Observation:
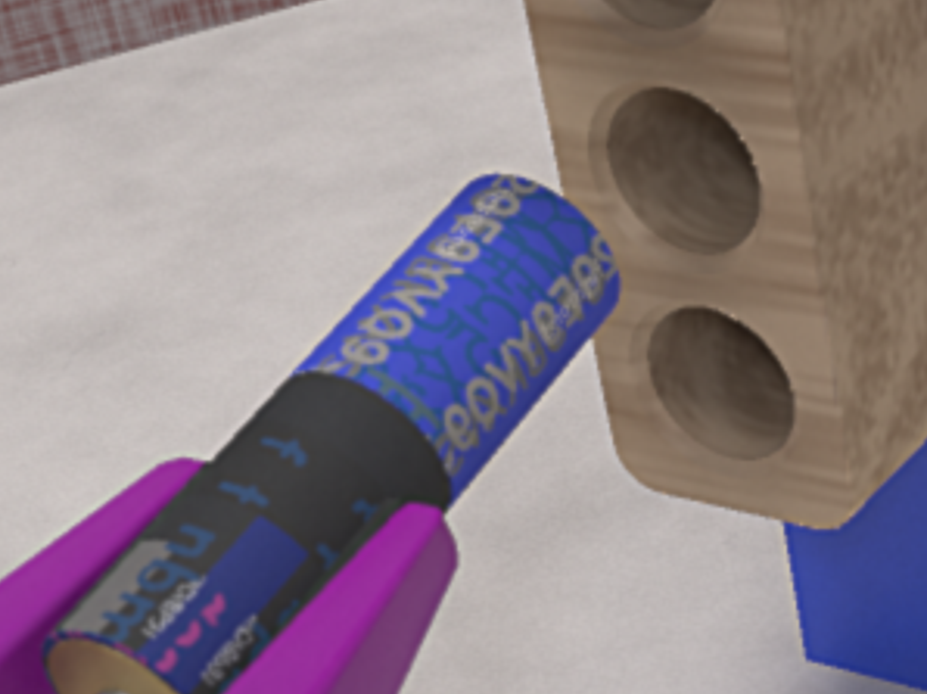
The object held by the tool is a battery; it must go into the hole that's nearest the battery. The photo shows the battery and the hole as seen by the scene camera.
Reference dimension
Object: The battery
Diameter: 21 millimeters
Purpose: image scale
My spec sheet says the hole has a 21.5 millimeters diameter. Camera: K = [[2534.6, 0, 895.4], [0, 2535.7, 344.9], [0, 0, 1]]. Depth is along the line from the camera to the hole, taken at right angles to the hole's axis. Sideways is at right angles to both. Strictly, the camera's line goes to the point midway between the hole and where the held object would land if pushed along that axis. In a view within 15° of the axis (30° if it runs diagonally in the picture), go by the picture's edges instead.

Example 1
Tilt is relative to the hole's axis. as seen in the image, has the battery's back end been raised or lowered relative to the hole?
it's been lowered.

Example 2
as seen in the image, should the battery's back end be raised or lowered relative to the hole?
it should be raised.

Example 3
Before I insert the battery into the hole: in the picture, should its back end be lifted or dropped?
Lifted

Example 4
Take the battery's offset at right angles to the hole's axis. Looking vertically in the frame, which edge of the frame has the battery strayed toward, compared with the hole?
The top edge

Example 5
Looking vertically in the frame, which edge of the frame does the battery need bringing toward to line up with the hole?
The bottom edge

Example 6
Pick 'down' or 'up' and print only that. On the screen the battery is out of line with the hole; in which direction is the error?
up

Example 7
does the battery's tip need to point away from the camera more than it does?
yes
